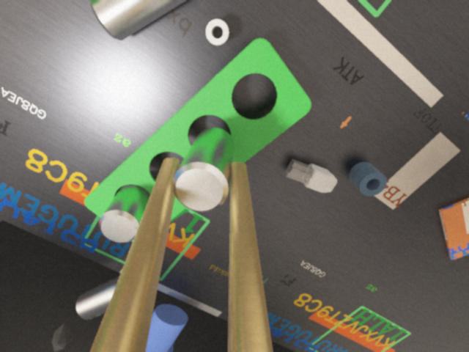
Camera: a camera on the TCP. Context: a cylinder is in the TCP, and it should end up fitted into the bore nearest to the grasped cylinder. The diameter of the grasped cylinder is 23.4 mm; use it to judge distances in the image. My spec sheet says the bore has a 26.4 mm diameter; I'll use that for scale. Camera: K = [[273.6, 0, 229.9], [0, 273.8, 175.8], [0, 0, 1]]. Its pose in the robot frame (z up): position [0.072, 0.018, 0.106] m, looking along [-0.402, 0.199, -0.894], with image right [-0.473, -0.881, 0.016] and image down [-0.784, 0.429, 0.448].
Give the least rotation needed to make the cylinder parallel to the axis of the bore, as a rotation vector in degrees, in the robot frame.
[4, -3, 0]
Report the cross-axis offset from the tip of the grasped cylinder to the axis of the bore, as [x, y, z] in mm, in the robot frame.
[4.4, 1.8, 0.0]
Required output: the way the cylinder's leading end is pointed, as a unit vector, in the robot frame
[-0.05, -0.07, -1.00]
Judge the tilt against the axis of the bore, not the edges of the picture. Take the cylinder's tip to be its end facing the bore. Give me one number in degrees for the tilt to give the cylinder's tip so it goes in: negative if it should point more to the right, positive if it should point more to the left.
+5°
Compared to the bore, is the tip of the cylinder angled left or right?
Right.
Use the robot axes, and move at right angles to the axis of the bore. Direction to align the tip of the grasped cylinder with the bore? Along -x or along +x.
+x
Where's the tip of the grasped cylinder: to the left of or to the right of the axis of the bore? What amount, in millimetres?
4.1 mm right
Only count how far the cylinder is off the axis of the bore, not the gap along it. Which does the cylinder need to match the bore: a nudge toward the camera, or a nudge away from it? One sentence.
It needs a nudge toward the camera.
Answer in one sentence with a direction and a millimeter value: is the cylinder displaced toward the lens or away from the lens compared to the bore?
It is displaced 2.4 mm away from the lens.
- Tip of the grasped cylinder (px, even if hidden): [215, 146]
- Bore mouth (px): [209, 136]
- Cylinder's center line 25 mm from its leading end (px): [209, 163]
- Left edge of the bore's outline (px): [187, 133]
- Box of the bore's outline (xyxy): [187, 114, 231, 156]
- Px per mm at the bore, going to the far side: 1.6
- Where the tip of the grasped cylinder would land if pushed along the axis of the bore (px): [215, 141]
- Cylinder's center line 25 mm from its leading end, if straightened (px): [213, 164]
